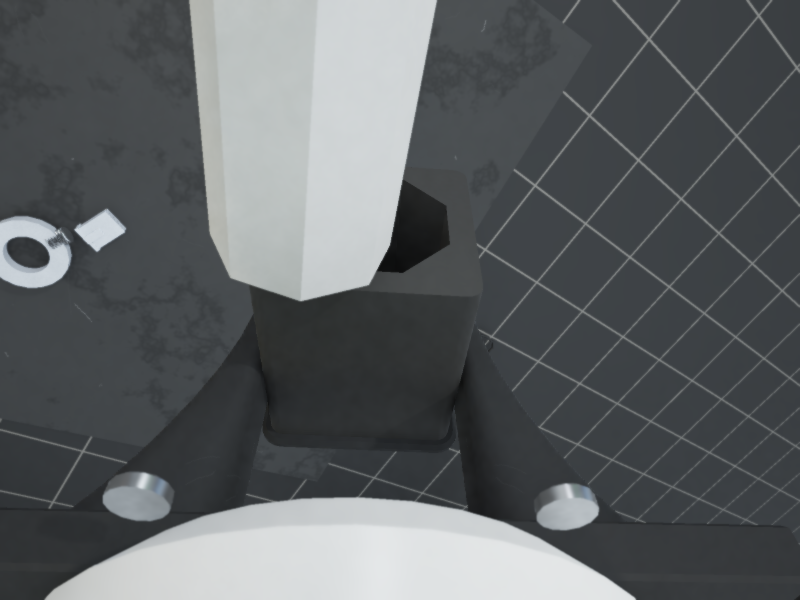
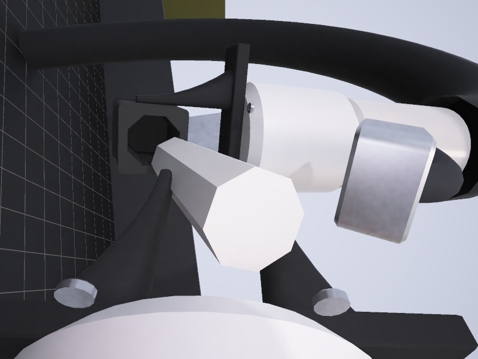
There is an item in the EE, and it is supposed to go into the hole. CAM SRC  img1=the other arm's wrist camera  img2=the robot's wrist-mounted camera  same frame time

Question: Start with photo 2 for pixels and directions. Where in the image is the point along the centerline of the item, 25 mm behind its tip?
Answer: (188, 170)
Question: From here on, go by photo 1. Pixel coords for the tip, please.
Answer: (302, 239)
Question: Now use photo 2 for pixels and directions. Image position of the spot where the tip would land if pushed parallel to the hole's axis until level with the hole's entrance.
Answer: (175, 160)
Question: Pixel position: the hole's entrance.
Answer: (154, 141)
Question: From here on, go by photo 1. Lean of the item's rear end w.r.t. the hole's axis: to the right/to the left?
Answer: right
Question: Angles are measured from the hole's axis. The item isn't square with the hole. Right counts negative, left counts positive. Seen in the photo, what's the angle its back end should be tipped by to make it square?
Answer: 5.2°
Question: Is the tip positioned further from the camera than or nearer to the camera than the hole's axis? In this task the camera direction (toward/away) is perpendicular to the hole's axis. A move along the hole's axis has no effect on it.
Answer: nearer
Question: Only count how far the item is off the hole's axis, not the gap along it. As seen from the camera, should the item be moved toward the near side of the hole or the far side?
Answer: far
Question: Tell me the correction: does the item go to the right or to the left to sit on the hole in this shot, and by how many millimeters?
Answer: To the right, 8.7 millimeters
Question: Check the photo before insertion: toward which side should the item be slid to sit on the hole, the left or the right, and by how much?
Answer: The right, 8.7 mm
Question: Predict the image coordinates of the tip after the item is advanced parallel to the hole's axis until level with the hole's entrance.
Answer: (303, 259)
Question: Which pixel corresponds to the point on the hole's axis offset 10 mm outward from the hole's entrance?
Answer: (373, 154)
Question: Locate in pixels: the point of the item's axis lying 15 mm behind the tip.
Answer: (308, 123)
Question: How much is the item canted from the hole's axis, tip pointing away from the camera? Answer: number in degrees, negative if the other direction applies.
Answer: -0.7
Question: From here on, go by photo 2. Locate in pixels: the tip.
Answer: (176, 161)
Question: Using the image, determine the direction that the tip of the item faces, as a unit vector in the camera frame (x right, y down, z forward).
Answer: [-0.35, -0.18, 0.92]
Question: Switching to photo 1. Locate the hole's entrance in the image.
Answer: (370, 219)
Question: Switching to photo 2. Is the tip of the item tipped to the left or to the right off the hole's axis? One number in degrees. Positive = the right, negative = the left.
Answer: 0.6
